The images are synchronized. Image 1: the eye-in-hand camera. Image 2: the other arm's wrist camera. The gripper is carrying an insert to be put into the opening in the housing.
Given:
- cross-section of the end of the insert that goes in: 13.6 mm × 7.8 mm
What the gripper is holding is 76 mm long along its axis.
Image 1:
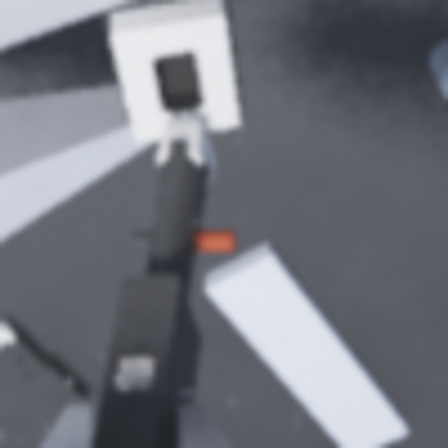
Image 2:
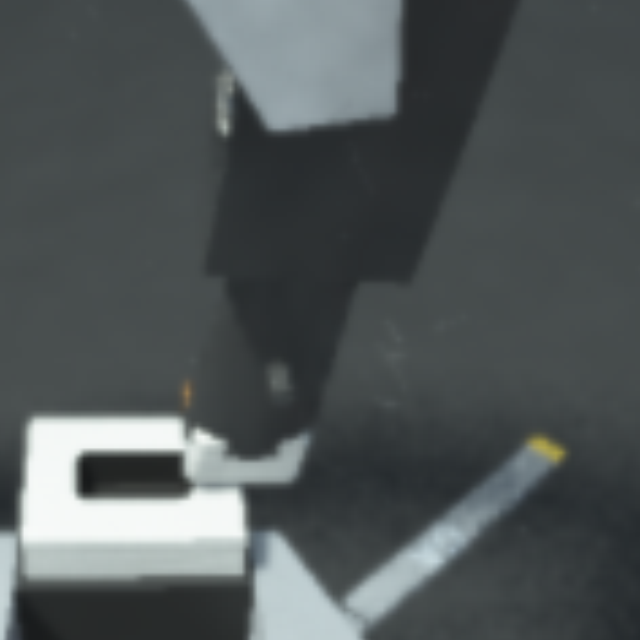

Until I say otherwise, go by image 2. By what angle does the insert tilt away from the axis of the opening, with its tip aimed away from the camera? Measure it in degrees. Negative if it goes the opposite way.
13
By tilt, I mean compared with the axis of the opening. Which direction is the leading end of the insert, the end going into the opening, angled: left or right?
left
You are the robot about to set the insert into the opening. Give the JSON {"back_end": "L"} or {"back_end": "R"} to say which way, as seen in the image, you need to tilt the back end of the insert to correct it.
{"back_end": "L"}
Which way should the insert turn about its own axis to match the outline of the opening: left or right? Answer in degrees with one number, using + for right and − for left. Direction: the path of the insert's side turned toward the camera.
-3
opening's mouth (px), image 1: (178, 83)
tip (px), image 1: (190, 141)
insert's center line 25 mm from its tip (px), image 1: (174, 244)
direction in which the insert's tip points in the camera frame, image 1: [0.12, -0.80, 0.59]
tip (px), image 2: (238, 457)
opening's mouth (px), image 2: (133, 474)
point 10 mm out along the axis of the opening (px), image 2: (132, 414)
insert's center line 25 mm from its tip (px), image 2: (276, 329)
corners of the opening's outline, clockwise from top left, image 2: (74, 449), (192, 448), (195, 500), (72, 501)
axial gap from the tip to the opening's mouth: 2.5 mm
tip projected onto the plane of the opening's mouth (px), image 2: (237, 471)
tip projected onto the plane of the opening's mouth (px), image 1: (189, 133)
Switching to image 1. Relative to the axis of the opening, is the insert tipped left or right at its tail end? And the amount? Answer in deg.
13 degrees left
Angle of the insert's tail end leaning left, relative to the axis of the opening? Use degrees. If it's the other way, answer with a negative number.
13
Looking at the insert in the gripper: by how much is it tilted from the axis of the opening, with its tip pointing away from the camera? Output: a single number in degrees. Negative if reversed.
-6
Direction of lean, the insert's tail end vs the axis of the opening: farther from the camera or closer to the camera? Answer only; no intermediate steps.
farther
